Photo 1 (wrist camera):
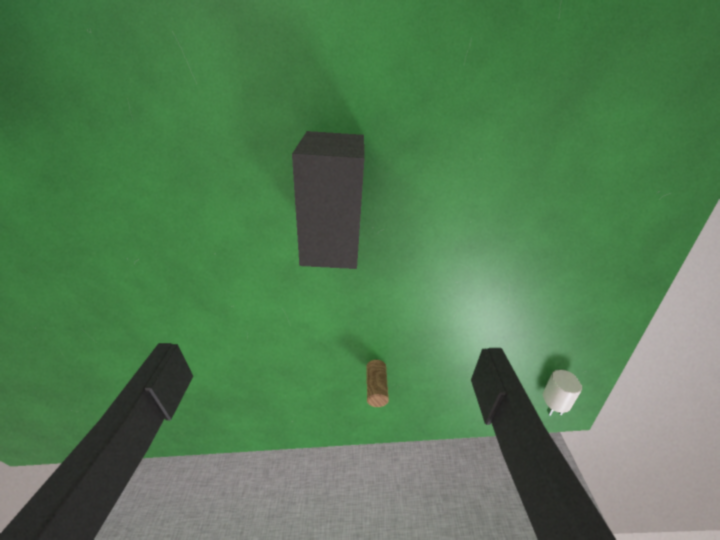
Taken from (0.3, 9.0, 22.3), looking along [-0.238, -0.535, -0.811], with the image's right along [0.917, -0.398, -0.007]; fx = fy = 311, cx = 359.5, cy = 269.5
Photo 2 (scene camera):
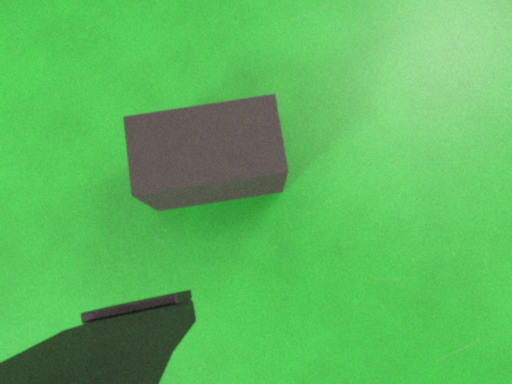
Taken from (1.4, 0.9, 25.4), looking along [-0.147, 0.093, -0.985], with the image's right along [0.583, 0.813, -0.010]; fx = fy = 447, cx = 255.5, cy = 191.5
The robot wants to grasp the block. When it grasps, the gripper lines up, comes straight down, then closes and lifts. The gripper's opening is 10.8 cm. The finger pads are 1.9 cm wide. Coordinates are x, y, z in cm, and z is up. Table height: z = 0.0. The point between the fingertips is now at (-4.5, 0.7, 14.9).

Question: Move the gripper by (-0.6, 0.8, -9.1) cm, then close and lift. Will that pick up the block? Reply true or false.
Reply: false
